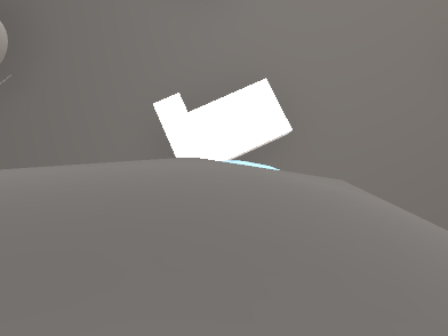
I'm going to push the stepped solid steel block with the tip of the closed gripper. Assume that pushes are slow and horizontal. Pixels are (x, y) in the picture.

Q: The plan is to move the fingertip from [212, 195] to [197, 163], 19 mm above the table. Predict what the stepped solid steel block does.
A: It slides, and turns clockwise by about 15° (seen from above).
